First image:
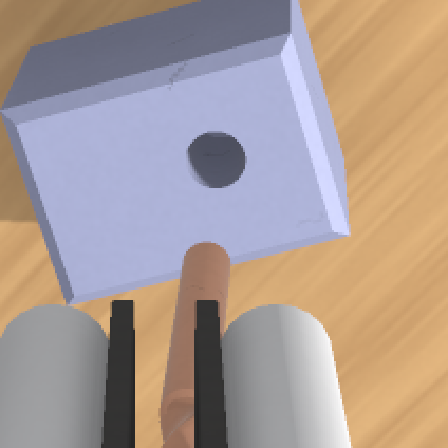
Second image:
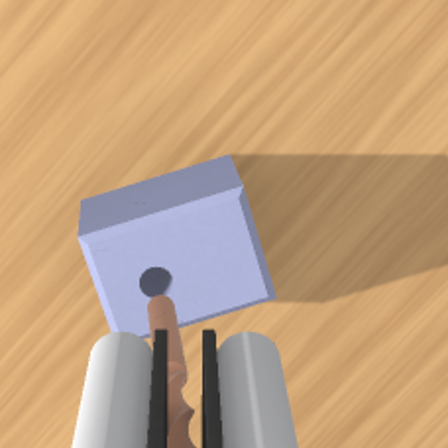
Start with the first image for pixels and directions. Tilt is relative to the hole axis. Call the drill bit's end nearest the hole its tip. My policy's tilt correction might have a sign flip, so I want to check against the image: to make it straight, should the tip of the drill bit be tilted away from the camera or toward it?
The tip should be tilted away from the camera.
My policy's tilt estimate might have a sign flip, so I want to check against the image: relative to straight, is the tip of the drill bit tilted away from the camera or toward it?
The tip is tilted toward the camera.
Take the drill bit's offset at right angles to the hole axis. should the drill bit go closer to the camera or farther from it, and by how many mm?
closer to the camera, 3 mm
